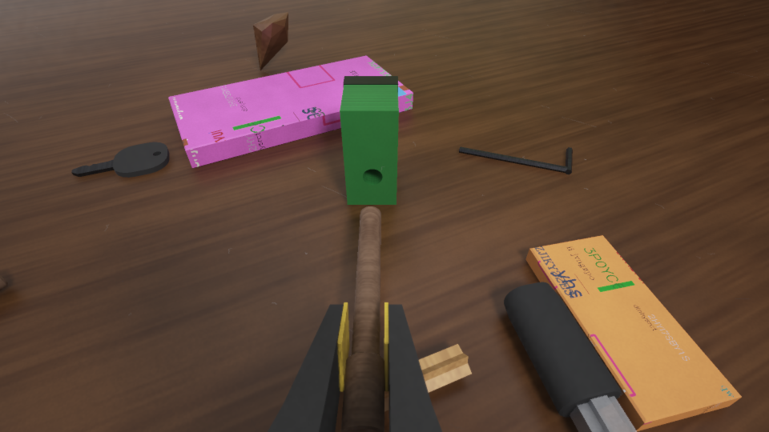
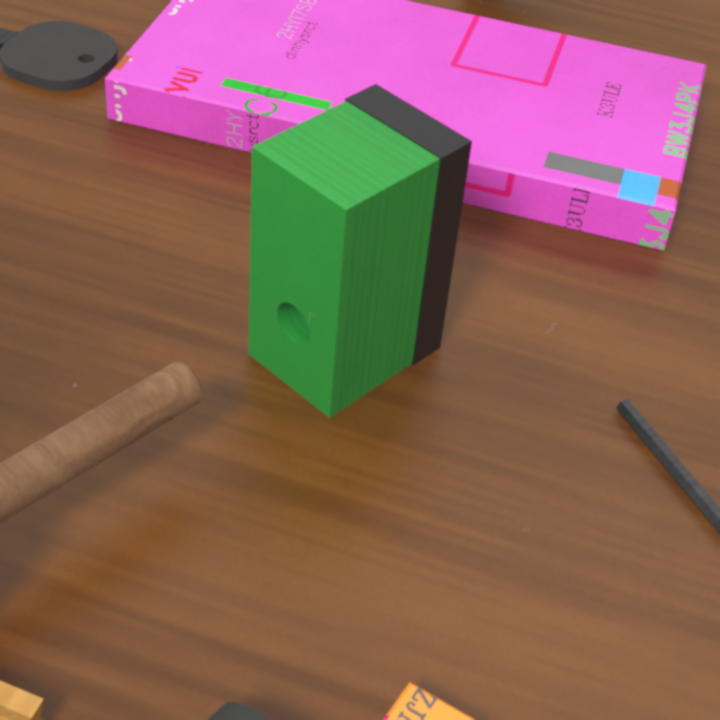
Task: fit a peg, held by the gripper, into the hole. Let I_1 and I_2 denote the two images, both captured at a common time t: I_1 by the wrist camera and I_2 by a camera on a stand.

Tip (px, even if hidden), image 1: [370, 212]
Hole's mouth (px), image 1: [372, 177]
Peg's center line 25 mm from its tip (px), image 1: [368, 262]
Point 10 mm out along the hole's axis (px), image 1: [372, 191]
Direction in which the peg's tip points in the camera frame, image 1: [0.00, -0.68, 0.73]
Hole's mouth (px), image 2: [293, 323]
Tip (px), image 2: [189, 381]
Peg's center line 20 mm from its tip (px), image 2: [92, 438]
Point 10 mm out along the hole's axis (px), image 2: [251, 348]
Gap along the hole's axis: 23.7 mm
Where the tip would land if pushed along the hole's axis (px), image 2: [292, 319]
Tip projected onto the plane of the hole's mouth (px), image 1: [372, 175]
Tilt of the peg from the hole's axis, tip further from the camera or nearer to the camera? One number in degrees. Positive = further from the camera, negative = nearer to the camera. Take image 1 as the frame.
0.0
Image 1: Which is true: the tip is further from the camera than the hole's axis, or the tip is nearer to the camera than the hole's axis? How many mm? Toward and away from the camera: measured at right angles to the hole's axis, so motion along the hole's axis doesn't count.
Nearer, 0.9 mm
